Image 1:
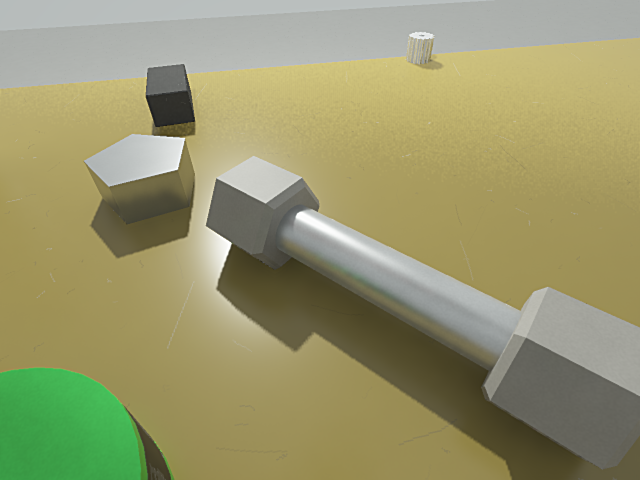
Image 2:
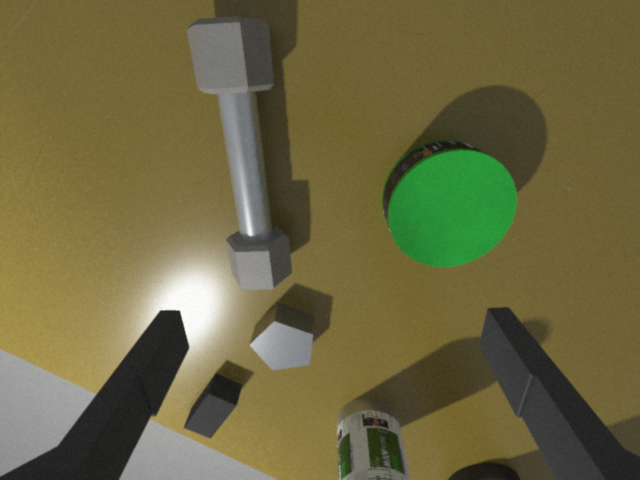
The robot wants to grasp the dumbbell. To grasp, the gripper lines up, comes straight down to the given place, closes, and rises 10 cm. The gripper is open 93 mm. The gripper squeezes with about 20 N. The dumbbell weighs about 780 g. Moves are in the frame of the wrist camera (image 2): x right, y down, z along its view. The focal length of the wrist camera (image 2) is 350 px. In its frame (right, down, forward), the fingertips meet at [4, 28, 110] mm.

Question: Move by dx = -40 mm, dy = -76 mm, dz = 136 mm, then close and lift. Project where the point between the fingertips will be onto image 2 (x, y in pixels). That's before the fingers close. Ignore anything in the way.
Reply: [267, 171]

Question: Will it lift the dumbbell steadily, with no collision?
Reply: Yes.

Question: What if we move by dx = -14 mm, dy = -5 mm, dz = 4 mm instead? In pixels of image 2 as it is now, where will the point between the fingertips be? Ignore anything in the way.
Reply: [288, 310]

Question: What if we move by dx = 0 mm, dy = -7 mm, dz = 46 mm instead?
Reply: [328, 287]

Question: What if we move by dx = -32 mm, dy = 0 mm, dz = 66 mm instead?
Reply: [263, 295]

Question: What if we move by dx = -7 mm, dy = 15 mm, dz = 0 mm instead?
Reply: [311, 375]
